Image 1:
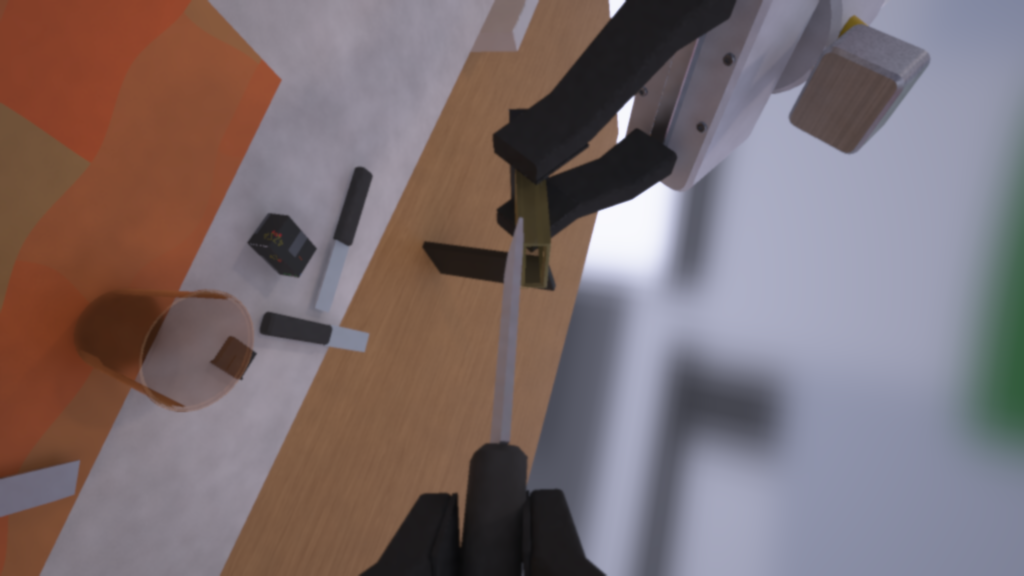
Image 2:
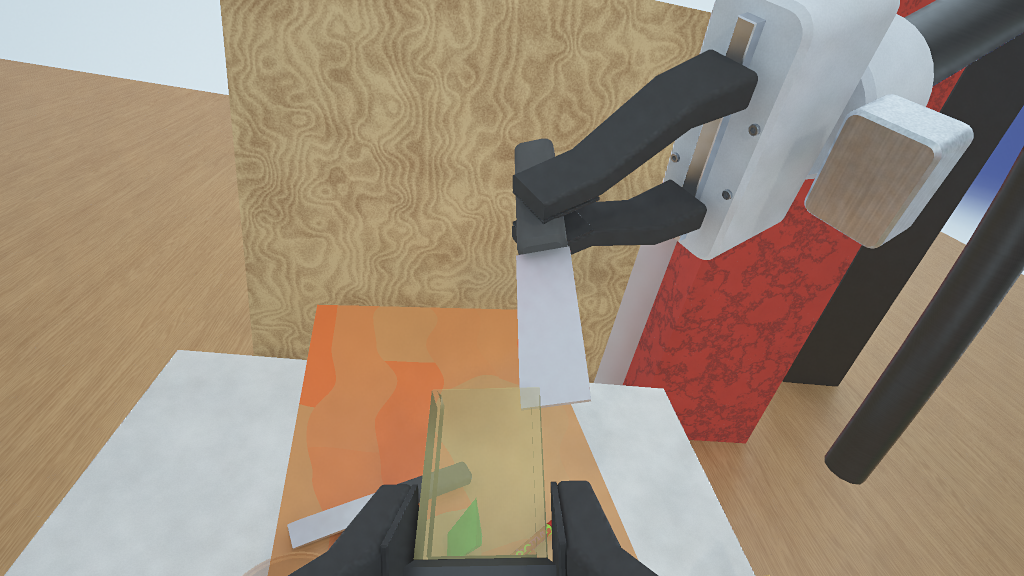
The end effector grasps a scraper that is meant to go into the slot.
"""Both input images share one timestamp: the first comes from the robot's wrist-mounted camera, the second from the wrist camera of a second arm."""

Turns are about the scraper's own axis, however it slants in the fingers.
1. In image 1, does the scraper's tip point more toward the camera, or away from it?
away
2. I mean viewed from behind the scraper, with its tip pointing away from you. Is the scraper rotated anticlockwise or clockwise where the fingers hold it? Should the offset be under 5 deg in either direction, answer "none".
clockwise
